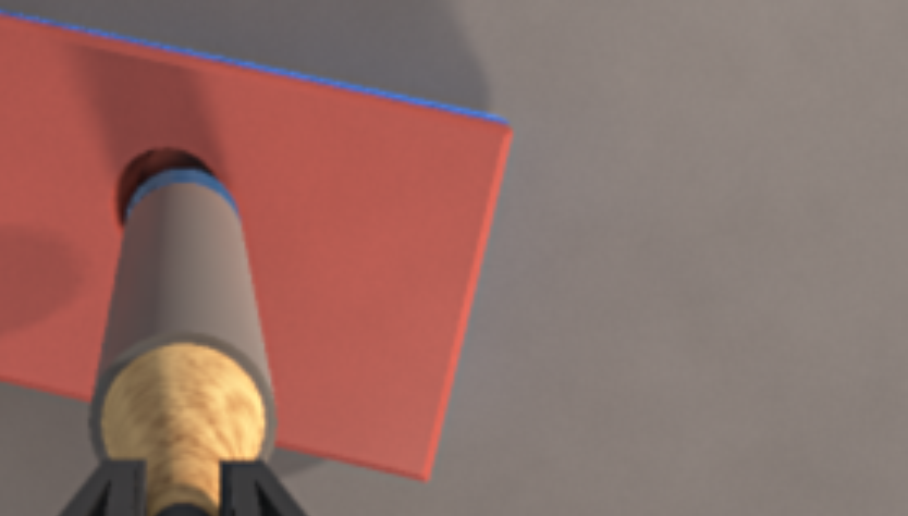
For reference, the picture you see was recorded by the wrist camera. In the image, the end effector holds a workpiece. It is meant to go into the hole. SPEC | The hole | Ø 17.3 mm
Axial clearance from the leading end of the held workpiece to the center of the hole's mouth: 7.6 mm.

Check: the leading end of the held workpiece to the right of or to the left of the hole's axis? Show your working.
Leading end at (182, 224), hole at (166, 205)
Gap along the axis ≈ 7.6 mm
Pushed straight in, it lands at (189, 220)
Its miss has a component of 22.7 px to the right
Scale that way ≈ 6.64 px/mm
Offset = 22.7 / 6.64 = 3.4 mm
So: Right
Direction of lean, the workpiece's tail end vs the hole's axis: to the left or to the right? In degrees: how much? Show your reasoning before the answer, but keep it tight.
Leading end at (182, 224)
50 mm back along its center line: (182, 294)
If it were straight, that would be at (127, 264)
The difference has a component of 54.3 px to the right
At about 8.39 px/mm, that's 54.3 / 8.39 = 6.5 mm
Its tail end leans asin(6.5 / 50) = 7° that way, so its leading end points to the left
So: 7° right
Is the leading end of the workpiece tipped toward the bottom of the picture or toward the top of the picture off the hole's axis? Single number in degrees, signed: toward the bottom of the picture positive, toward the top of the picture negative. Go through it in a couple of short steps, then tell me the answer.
Leading end at (182, 224)
50 mm back along its center line: (182, 294)
If it were straight, that would be at (127, 264)
The difference has a component of 30.2 px toward the bottom of the picture
At about 8.41 px/mm, that's 30.2 / 8.41 = 3.6 mm
Its tail end leans asin(3.6 / 50) = 4° that way, so its leading end points toward the top of the picture
So: -4
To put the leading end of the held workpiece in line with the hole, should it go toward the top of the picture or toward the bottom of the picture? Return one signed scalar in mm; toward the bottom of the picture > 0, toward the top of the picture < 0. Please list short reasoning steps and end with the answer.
Leading end at (182, 224), hole at (166, 205)
Gap along the axis ≈ 7.6 mm
Pushed straight in, it lands at (189, 220)
Its miss has a component of 14.4 px toward the bottom of the picture
Scale that way ≈ 6.69 px/mm
Offset = 14.4 / 6.69 = 2.2 mm
So: -2.2
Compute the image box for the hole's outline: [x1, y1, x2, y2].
[110, 147, 223, 262]
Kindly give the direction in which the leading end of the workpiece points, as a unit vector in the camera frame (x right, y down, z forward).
[0.00, -0.22, 0.98]
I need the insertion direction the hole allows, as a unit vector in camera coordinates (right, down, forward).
[0.13, -0.14, 0.98]
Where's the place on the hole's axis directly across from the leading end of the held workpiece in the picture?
(159, 209)
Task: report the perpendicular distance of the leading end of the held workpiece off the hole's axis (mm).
4.0
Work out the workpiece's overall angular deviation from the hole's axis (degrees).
9
